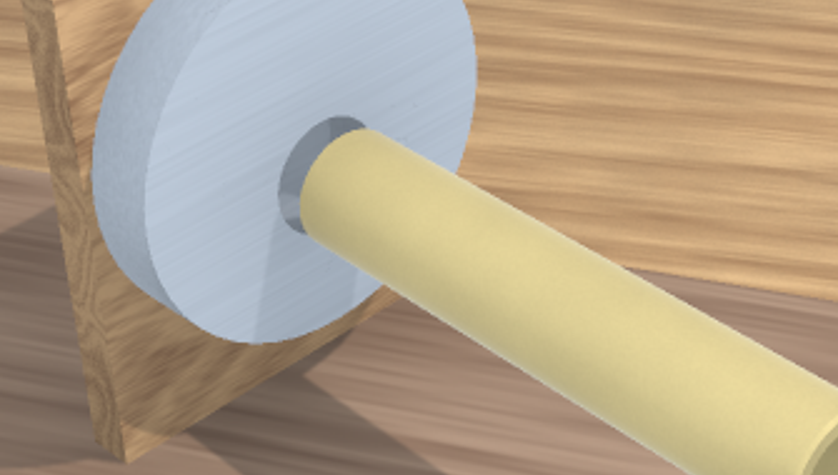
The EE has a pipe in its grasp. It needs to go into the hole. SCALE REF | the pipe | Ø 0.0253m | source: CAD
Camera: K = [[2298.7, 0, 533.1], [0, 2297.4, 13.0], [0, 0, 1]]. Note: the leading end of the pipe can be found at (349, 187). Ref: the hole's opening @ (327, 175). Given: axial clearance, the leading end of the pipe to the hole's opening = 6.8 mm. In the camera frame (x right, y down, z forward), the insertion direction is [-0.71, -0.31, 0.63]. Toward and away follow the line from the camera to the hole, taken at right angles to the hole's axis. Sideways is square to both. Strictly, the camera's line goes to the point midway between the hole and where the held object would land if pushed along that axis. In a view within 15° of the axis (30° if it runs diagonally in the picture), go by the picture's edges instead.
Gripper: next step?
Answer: It's lined up and straight, so guide it straight in.
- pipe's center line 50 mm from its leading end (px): (520, 288)
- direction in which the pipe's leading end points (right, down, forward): [-0.69, -0.33, 0.65]
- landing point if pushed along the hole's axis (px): (327, 175)
